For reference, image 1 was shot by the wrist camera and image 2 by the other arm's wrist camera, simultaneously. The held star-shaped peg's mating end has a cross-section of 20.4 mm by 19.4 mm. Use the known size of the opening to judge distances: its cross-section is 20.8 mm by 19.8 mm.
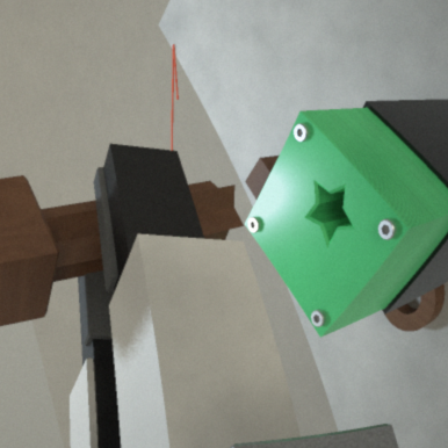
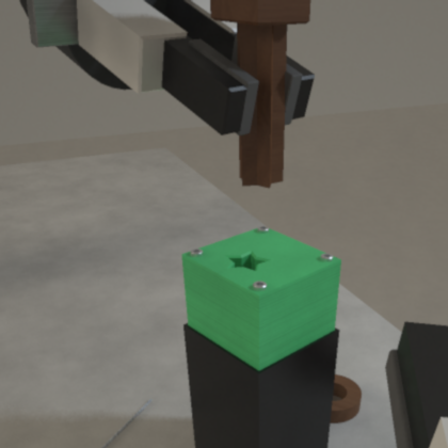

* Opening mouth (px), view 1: (328, 211)
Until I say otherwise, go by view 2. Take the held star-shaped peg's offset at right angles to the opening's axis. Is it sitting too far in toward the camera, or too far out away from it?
Too far in toward the camera
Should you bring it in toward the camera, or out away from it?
Out away from it
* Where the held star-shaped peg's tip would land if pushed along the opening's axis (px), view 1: (312, 193)
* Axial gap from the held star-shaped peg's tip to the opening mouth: 42 mm
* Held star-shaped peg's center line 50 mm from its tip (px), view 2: (260, 55)
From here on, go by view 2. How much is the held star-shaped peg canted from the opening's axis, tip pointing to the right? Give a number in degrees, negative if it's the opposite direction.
0
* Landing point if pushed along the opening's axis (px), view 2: (259, 267)
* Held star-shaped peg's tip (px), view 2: (259, 181)
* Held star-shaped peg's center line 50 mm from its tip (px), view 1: (76, 239)
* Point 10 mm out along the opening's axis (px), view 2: (245, 242)
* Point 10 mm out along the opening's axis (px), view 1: (310, 216)
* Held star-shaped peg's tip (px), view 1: (223, 210)
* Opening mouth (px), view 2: (246, 260)
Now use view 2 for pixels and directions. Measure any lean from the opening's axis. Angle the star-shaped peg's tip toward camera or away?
away
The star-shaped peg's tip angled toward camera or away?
toward
